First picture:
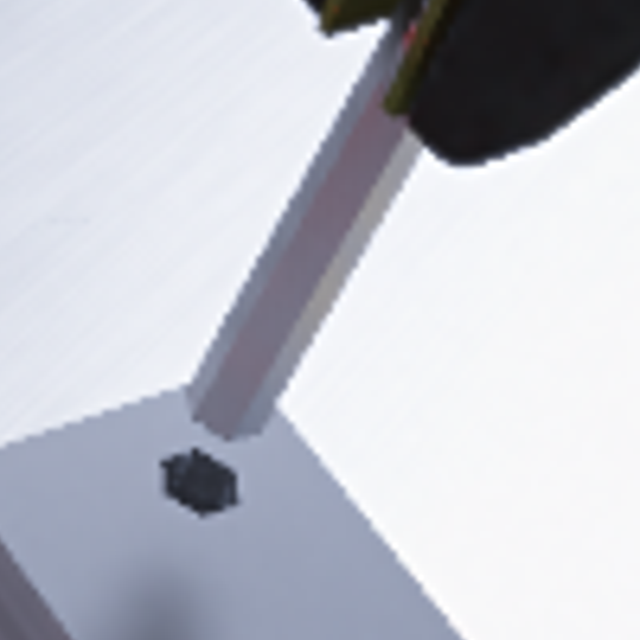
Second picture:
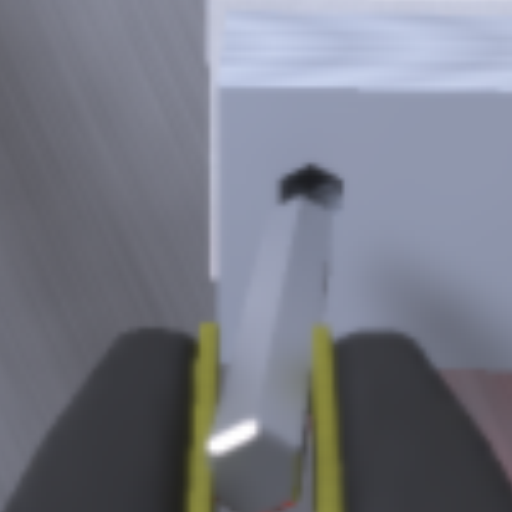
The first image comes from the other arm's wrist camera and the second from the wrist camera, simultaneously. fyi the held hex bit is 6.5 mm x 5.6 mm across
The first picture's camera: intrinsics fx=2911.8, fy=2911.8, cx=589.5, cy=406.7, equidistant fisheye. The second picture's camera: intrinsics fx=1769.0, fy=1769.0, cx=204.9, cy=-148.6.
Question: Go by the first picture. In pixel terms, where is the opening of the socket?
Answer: (200, 482)
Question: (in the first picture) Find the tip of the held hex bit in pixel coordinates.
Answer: (220, 415)
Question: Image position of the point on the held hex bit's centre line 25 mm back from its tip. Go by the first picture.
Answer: (368, 153)
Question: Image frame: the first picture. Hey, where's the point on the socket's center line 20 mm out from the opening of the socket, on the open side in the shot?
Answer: (285, 303)
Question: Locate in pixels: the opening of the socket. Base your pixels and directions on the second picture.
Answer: (311, 196)
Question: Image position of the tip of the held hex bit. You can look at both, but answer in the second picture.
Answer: (300, 229)
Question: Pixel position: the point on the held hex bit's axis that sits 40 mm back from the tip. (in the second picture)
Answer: (266, 410)
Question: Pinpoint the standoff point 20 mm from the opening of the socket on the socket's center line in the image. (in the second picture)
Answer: (312, 308)
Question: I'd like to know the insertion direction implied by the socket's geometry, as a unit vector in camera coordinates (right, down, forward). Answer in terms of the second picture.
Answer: [0.05, -0.27, 0.96]
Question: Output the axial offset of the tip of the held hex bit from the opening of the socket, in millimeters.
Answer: 6.7 mm
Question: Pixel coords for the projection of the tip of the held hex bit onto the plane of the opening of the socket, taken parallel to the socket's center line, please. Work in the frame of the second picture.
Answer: (300, 195)
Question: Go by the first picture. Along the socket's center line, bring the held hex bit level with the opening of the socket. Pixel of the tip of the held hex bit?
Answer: (193, 473)
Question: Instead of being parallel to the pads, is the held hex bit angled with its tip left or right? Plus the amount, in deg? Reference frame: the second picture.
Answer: Right, 4.5°
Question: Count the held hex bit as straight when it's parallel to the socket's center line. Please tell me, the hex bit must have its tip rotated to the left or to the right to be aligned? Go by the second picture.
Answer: To the left.
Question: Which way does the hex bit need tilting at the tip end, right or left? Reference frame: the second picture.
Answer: Left
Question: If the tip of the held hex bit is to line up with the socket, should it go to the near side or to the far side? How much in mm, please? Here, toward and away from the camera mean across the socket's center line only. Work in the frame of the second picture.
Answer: Far side, 0.1 mm
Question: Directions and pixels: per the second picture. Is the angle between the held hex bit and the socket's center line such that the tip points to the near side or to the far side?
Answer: Far side
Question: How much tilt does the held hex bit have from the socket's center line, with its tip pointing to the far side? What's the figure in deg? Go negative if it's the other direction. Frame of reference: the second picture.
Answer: +10.7
